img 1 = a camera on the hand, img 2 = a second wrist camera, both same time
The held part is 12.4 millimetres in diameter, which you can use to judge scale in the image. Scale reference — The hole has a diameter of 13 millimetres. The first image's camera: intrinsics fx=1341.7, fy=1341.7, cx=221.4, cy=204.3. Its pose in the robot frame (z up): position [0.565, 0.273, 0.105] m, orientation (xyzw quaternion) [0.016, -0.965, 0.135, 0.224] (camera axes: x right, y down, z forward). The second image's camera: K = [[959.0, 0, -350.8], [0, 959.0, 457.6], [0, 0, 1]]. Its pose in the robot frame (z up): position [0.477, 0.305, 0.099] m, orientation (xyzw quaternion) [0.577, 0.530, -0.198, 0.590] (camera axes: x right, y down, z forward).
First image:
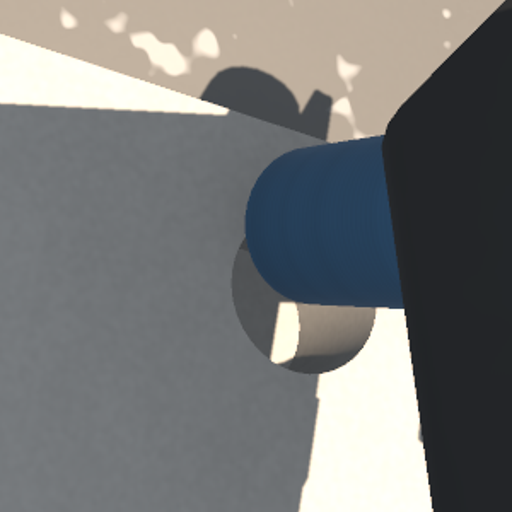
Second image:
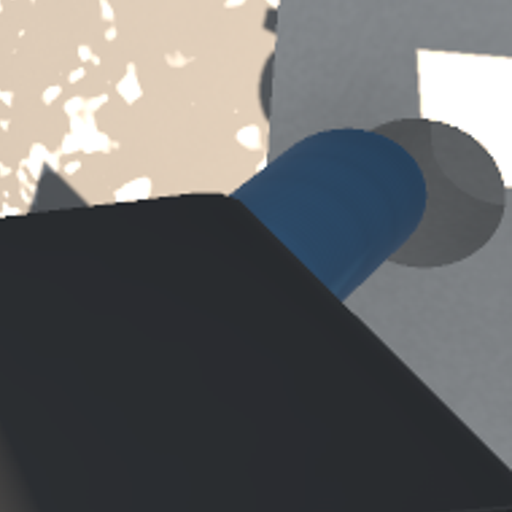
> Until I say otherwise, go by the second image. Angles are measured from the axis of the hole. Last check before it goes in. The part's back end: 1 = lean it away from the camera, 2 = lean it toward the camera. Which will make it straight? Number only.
1
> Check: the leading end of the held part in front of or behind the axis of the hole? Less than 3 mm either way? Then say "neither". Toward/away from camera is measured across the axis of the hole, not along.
Behind
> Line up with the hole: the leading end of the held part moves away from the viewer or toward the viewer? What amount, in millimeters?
4.0 mm toward
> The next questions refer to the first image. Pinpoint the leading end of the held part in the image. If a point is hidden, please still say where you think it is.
(315, 225)
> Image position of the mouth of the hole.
(306, 291)
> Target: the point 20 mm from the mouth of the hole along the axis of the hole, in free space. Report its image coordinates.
(455, 230)
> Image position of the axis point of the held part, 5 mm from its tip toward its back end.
(348, 223)
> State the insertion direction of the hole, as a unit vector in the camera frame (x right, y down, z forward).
[-0.44, 0.25, 0.86]
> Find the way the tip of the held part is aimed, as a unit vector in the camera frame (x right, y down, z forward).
[-0.44, 0.04, 0.90]
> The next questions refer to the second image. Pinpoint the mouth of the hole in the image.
(413, 195)
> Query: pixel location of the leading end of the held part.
(340, 198)
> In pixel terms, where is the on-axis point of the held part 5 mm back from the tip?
(313, 221)
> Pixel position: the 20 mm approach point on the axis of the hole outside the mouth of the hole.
(242, 299)
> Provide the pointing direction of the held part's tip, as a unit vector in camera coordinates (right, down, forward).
[0.76, -0.51, 0.41]
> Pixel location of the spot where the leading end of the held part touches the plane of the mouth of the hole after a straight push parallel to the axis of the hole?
(352, 191)
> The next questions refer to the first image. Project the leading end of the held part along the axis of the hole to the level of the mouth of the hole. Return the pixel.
(305, 229)
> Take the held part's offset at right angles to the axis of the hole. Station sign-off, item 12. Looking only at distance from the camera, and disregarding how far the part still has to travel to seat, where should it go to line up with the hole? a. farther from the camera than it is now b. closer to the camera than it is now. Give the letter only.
b
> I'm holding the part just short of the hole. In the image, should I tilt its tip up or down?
Down
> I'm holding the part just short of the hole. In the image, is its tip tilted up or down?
Up
